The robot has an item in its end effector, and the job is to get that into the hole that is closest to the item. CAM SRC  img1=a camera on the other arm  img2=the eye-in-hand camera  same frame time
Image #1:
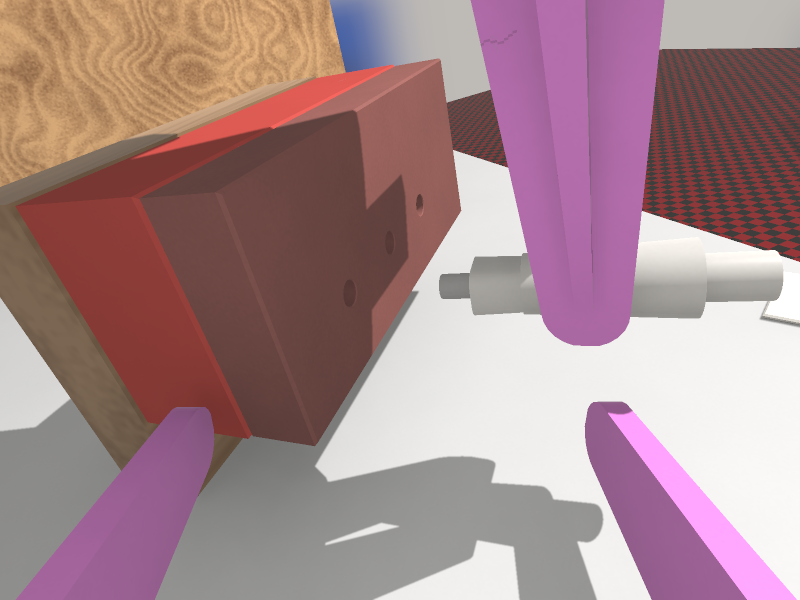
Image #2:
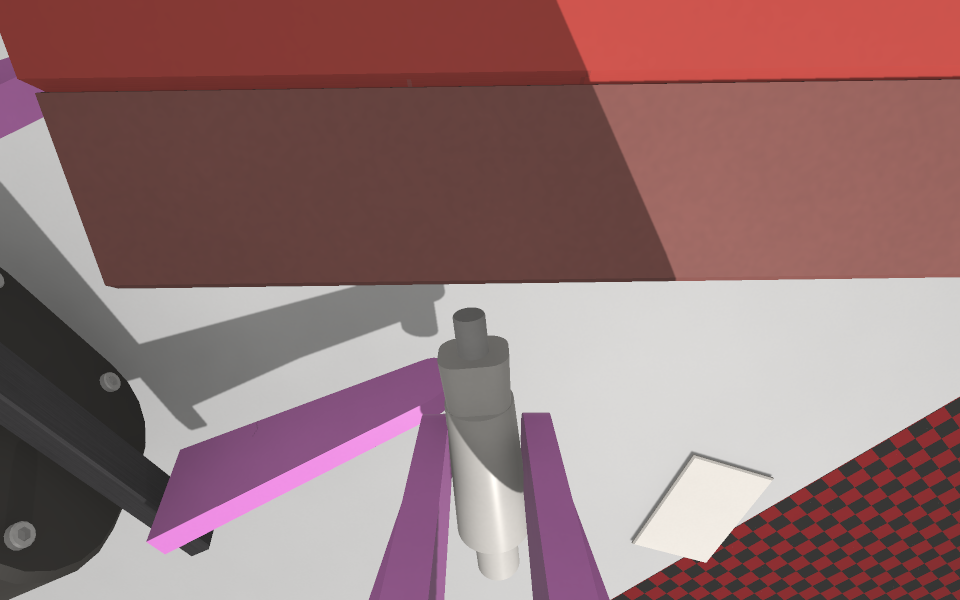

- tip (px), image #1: [441, 286]
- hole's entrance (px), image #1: [350, 293]
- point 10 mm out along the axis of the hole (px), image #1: [391, 294]
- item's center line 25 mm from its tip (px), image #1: [566, 282]
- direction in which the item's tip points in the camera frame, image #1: [-0.94, 0.02, 0.33]
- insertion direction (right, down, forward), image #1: [-0.92, -0.03, 0.39]
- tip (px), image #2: [468, 314]
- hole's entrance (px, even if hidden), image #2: [443, 188]
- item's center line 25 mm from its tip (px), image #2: [483, 435]
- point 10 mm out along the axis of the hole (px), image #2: [446, 253]
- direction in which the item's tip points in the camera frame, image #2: [-0.10, -0.89, -0.45]
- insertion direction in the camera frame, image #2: [-0.01, -0.89, -0.45]
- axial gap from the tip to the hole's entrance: 2.05 cm
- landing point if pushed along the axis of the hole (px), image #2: [465, 188]
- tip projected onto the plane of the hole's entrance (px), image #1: [356, 285]
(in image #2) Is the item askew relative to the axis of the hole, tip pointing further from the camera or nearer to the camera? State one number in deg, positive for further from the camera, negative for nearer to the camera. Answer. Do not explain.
0
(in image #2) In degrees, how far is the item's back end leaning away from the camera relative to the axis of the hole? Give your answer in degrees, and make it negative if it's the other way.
0
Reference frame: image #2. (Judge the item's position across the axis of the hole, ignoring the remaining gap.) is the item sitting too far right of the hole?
yes
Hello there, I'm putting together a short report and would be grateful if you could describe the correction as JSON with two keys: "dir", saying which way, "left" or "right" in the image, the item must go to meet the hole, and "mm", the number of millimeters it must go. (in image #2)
{"dir": "left", "mm": 3.1}
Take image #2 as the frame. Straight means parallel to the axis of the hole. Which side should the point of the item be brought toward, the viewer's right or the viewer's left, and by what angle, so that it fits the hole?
The viewer's right, 5°
